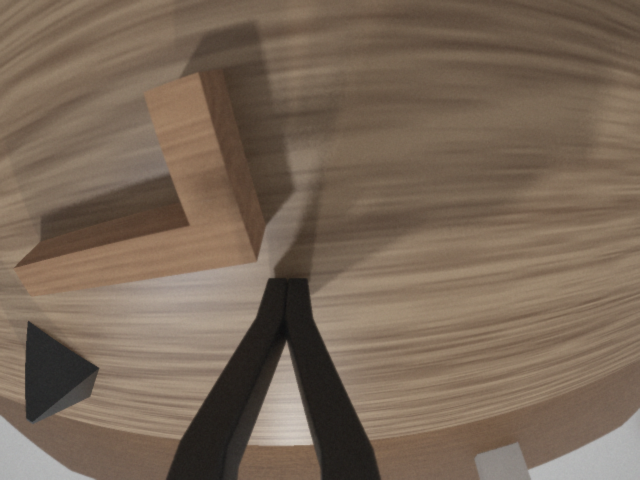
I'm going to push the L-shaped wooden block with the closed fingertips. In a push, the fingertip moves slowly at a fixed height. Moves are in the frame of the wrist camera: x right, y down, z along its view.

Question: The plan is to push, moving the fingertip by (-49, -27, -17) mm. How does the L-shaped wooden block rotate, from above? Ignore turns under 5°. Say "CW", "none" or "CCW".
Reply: CCW

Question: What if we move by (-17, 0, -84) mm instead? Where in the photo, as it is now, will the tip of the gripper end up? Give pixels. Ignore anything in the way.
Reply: (130, 372)
